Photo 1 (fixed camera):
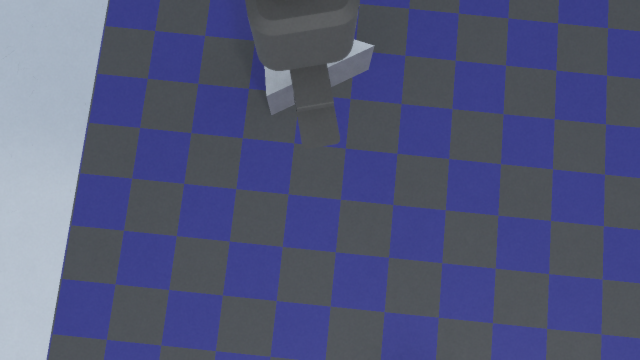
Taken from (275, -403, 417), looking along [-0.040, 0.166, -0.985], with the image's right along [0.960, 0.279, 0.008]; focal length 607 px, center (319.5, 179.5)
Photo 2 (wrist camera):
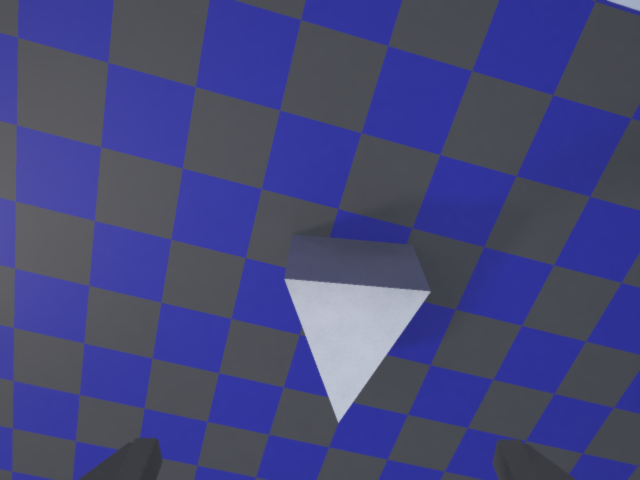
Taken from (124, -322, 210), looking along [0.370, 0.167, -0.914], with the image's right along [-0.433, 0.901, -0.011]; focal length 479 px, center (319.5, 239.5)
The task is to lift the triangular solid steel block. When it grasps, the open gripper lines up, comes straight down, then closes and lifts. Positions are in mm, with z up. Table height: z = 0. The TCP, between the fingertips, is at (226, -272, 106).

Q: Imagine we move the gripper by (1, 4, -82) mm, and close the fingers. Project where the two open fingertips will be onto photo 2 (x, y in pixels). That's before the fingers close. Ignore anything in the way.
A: (226, 309) and (442, 309)

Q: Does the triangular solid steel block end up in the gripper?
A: Yes.
